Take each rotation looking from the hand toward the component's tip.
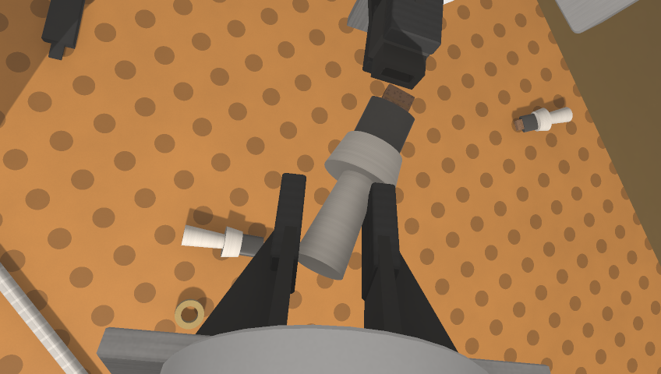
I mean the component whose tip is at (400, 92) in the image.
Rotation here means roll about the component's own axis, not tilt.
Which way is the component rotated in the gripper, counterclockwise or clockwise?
clockwise
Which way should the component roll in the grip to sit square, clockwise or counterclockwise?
counterclockwise
